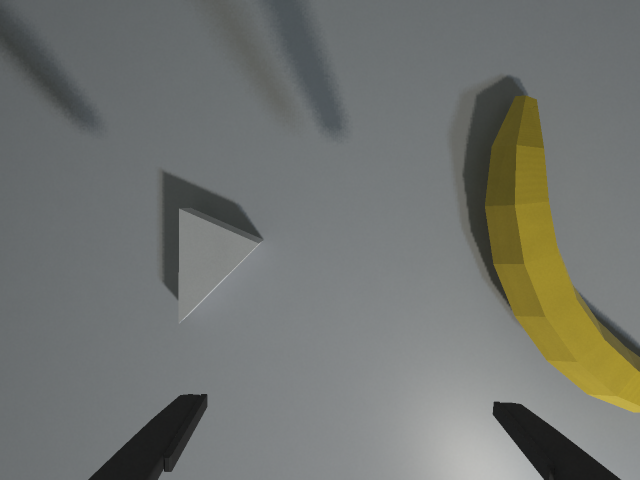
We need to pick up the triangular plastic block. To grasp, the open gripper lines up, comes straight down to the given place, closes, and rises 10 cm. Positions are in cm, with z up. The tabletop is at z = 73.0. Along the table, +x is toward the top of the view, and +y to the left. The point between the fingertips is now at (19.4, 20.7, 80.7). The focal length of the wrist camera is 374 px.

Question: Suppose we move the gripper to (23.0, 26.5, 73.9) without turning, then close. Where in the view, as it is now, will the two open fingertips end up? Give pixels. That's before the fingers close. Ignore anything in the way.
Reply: (126, 250) and (308, 254)

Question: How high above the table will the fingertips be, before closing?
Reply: 0.9 cm

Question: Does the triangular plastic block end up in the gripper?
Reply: Yes.
